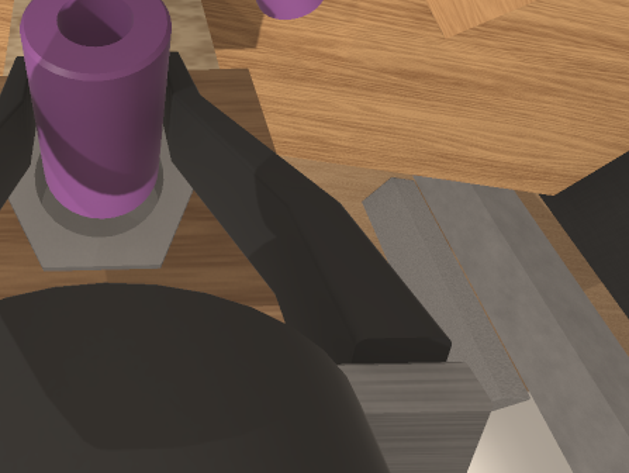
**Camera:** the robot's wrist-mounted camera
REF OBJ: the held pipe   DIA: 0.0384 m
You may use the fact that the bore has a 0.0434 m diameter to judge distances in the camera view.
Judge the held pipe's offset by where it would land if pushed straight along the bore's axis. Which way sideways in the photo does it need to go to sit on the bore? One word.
left
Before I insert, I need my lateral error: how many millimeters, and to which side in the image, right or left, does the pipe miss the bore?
0.9 mm, right
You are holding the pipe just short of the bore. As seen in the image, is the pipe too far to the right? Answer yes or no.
Yes
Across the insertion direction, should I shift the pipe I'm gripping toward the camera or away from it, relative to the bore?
I should shift it toward the camera.
